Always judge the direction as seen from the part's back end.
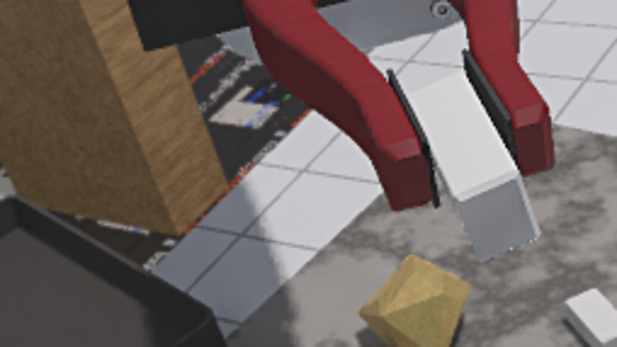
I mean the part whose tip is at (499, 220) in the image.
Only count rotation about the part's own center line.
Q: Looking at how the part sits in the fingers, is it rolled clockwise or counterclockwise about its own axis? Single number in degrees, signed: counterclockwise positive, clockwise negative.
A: -10
